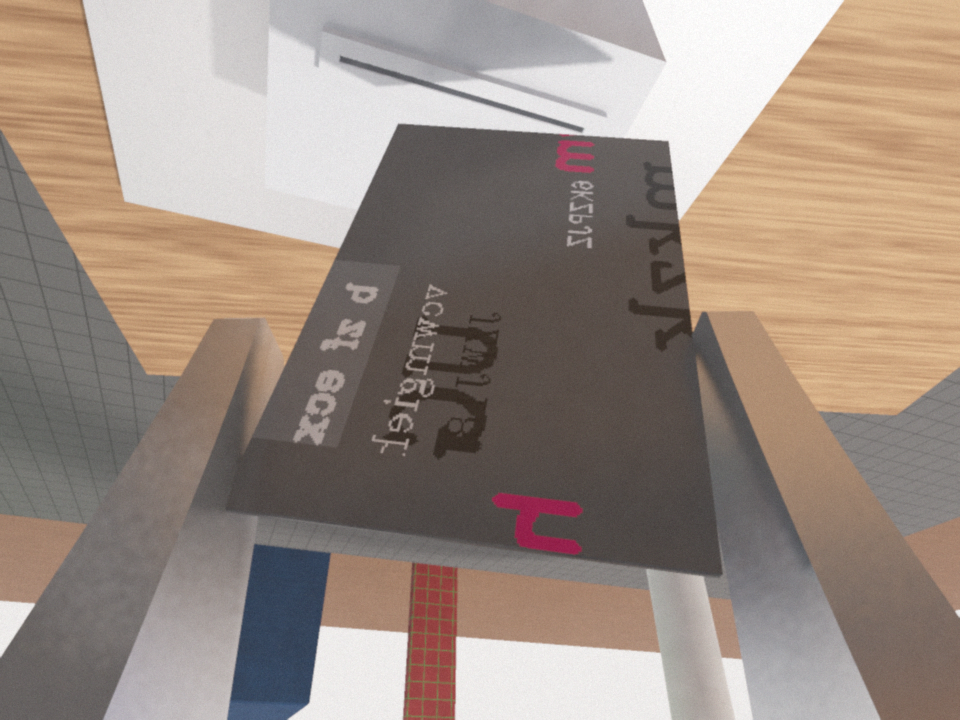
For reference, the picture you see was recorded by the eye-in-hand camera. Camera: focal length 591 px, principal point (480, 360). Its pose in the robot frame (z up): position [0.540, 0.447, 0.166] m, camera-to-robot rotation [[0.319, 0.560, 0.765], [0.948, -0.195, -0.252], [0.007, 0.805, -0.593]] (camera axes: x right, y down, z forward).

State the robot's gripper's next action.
Swing the held card's rear end 8° to the right and 5° away from the viewer, pivoting on its tip. Turn it 18° clockwise, as seen from its rear end. Shift the held card 13 mm to the left. Then push it straight in.
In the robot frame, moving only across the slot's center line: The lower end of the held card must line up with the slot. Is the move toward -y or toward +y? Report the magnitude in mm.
12 mm -y
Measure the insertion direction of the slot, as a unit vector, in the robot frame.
[0.00, 0.00, -1.00]
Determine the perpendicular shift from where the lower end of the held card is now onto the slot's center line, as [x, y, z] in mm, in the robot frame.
[-3.7, -12.1, 0.0]
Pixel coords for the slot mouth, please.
(467, 96)
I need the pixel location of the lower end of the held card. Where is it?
(530, 133)
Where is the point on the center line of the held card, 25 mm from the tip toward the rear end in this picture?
(517, 206)
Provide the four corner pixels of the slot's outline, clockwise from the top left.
(344, 57), (580, 127), (577, 132), (343, 63)
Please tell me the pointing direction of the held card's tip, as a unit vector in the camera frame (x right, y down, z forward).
[0.14, -0.75, 0.64]
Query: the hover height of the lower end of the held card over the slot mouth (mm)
14
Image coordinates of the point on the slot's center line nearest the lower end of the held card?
(467, 135)
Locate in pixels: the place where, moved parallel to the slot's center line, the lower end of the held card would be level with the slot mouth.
(526, 95)
